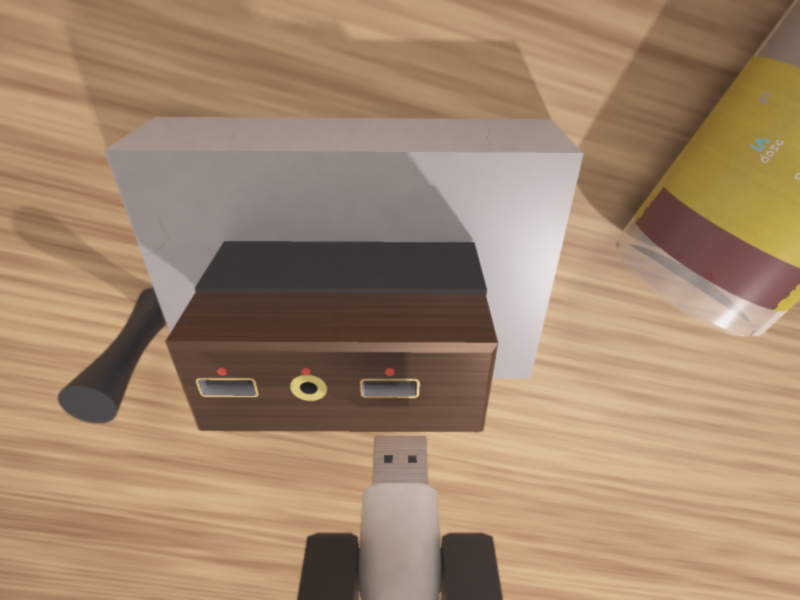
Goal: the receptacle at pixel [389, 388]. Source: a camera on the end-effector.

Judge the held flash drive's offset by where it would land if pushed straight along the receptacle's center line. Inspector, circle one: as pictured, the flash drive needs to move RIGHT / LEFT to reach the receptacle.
Left
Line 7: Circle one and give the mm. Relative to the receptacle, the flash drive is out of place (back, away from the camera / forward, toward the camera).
Back, away from the camera, 9.3 mm
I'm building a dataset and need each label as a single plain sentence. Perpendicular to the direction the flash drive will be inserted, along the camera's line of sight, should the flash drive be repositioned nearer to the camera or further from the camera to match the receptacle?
It should be repositioned nearer to the camera.
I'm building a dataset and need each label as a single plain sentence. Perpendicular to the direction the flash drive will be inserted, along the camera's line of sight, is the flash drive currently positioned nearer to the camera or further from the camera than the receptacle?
It is positioned further from the camera.
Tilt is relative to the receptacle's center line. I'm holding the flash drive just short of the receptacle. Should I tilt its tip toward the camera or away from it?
Away from the camera.
